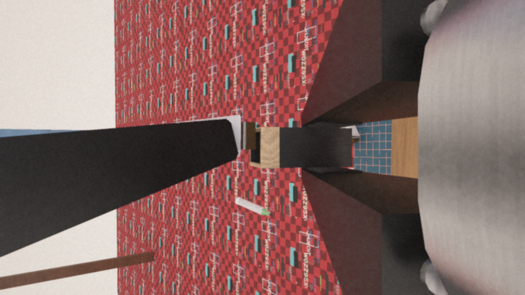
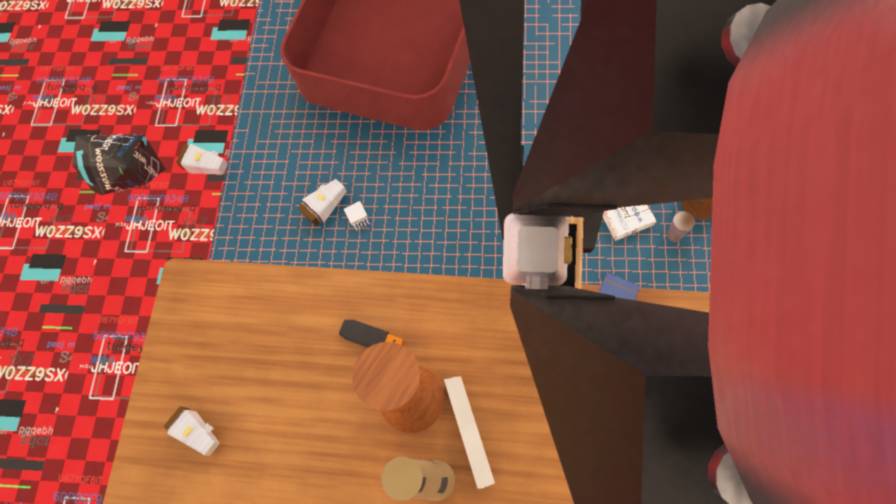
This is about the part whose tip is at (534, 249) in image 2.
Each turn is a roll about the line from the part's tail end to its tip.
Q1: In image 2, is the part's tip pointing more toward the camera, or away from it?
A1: away
